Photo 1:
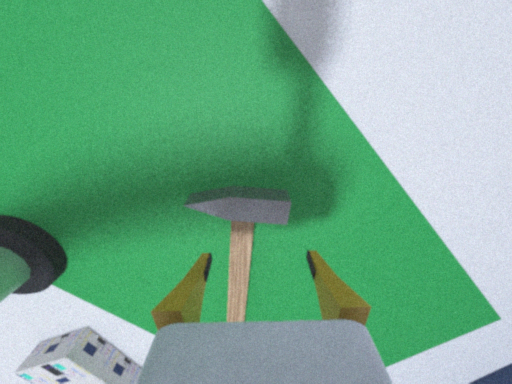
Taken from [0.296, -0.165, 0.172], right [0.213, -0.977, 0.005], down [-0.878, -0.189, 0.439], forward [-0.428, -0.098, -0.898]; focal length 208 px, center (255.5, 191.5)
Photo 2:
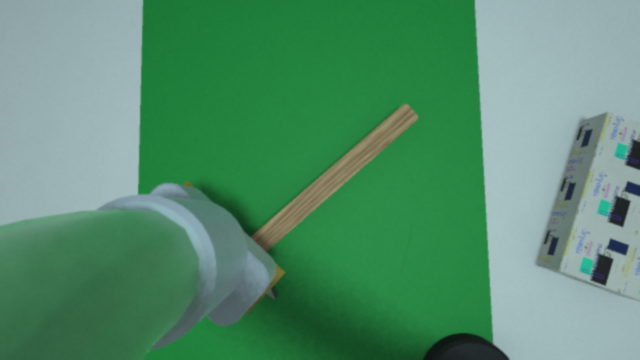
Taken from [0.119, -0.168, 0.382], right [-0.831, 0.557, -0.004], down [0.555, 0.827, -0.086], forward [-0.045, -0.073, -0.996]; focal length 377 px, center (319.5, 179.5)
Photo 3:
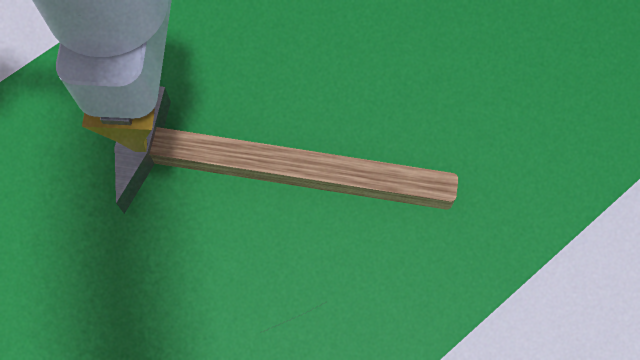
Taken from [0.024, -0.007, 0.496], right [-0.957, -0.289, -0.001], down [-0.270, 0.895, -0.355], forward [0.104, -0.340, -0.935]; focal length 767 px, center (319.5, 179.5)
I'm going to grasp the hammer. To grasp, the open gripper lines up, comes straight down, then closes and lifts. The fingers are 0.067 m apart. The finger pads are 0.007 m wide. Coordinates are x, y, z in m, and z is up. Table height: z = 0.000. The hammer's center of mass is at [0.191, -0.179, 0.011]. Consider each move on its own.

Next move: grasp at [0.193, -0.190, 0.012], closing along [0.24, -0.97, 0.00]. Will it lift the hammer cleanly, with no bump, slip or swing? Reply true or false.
true

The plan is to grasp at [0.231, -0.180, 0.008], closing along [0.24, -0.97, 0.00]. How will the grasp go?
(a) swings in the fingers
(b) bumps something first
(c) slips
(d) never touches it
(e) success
d

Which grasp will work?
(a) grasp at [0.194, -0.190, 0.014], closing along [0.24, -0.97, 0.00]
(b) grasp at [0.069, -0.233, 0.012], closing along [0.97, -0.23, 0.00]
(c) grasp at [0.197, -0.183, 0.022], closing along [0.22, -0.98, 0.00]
(a)

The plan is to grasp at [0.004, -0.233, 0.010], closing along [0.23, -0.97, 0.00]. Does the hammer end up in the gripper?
No.

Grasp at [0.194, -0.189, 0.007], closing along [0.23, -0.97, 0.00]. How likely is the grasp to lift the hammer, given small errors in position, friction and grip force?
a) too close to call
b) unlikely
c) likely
c

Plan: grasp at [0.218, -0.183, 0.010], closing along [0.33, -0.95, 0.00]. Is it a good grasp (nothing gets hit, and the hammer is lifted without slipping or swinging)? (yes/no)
no
